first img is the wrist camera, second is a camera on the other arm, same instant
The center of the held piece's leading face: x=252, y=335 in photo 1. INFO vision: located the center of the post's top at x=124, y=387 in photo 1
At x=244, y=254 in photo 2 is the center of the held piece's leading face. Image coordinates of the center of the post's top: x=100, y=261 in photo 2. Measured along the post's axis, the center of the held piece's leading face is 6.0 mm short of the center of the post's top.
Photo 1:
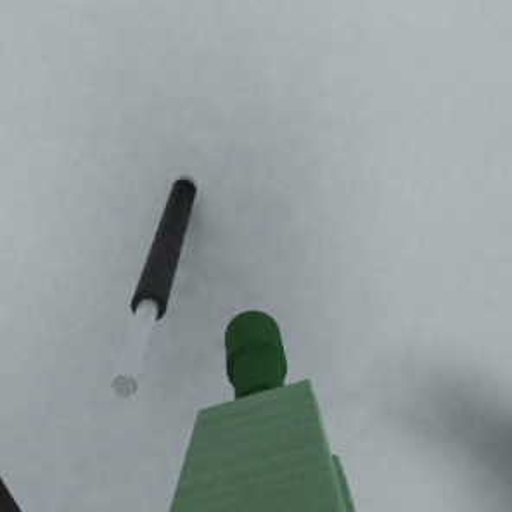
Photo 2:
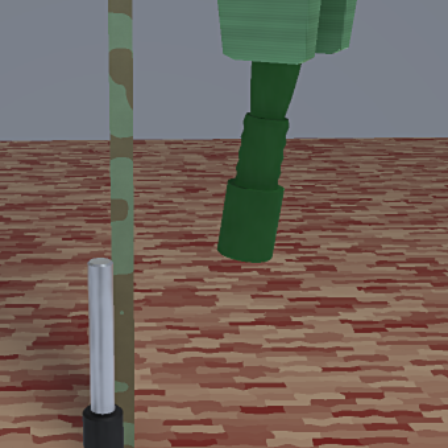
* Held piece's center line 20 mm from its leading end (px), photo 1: x=258, y=381
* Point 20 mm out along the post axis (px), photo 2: x=98, y=173
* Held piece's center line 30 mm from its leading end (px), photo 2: x=268, y=110
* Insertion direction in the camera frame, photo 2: [0.00, 0.93, 0.36]
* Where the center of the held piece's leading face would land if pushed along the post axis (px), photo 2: x=243, y=281
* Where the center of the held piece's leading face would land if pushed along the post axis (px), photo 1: x=252, y=321
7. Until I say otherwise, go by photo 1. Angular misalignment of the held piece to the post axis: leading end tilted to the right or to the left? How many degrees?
Left, 3°
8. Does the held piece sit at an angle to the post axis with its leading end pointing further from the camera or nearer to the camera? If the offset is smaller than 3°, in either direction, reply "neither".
Further
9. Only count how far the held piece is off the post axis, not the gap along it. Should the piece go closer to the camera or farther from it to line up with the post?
Farther
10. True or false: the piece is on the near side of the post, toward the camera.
True
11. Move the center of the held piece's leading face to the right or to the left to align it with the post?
Left
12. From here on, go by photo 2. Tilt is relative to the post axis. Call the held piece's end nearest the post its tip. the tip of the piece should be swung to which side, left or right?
right
